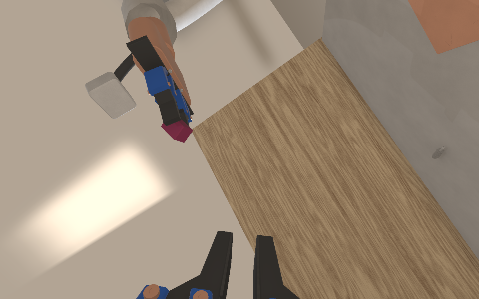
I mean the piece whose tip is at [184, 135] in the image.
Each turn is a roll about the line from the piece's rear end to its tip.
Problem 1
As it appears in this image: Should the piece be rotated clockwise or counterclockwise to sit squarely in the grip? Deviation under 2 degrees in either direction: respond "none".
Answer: clockwise
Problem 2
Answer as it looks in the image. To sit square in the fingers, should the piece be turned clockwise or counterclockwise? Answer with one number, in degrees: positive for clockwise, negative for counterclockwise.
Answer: +20
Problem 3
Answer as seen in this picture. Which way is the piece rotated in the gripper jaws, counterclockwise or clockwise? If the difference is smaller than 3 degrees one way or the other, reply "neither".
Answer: counterclockwise
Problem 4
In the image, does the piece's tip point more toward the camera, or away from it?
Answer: toward
